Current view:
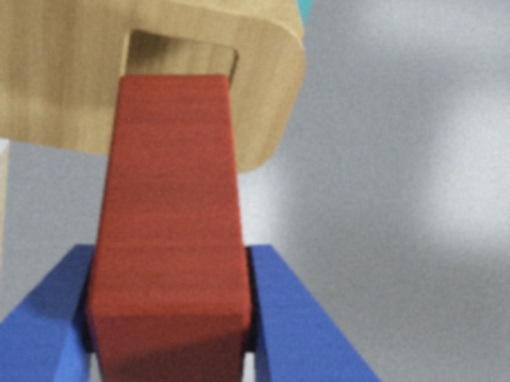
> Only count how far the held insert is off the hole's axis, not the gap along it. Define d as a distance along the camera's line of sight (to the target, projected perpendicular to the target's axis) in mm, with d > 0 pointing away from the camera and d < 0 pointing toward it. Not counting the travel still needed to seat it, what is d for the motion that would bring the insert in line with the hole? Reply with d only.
-1.1

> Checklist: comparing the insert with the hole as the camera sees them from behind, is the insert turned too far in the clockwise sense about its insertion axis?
No

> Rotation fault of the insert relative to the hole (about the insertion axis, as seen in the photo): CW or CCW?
CCW

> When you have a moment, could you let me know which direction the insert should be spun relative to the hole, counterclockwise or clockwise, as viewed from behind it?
Clockwise
